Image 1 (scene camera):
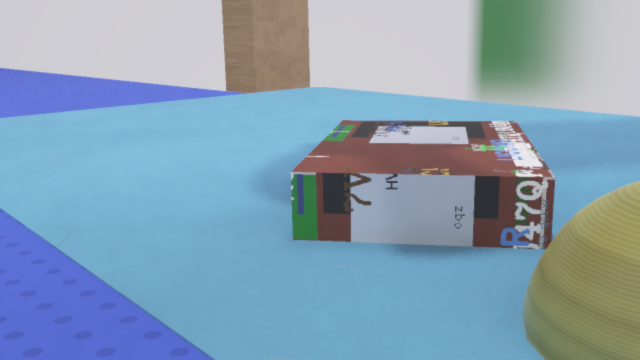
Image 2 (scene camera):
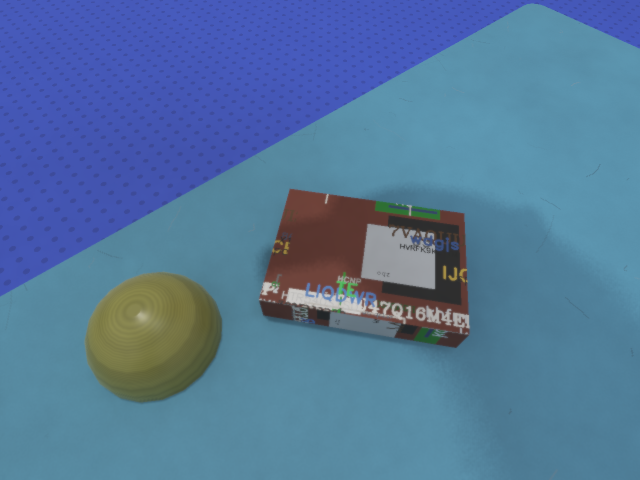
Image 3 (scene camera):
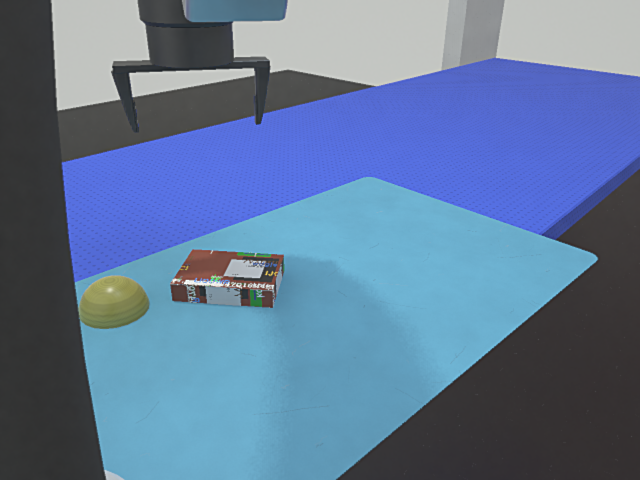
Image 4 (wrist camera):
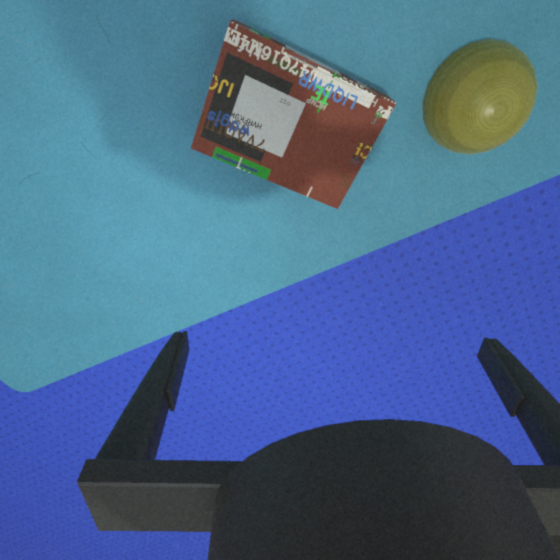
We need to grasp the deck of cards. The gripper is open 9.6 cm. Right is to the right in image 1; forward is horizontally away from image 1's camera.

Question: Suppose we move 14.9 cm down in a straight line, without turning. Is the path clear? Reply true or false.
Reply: false
